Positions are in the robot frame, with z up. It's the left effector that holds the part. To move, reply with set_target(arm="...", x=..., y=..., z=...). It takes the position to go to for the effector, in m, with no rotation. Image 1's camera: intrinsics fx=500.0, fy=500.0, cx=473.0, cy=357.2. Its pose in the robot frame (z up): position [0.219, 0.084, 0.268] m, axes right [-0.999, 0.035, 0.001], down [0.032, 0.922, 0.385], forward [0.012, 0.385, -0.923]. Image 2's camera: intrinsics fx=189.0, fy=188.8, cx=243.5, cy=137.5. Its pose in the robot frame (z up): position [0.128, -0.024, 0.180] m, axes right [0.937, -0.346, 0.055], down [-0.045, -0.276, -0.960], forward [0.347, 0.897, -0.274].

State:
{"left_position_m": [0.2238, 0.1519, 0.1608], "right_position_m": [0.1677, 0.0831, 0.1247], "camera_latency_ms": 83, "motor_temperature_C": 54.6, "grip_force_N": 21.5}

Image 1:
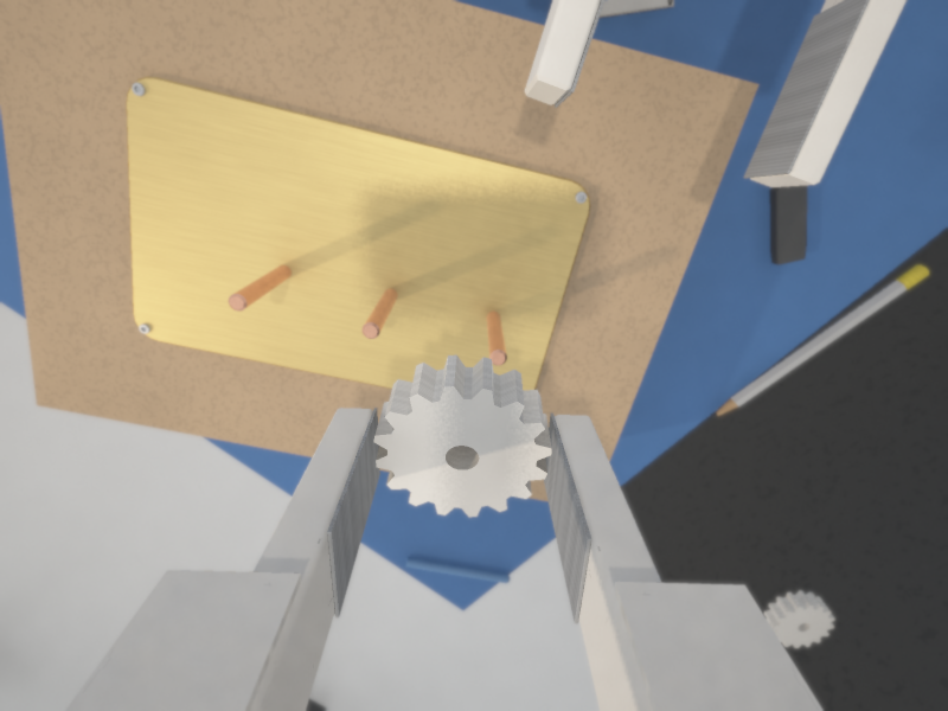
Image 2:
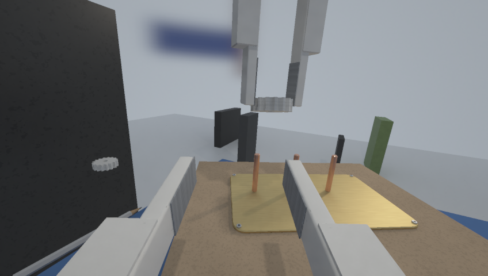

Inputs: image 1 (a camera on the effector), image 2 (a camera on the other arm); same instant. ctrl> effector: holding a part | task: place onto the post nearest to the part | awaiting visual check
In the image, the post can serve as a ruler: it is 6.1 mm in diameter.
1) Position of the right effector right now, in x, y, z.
[0.1677, 0.0831, 0.1247]
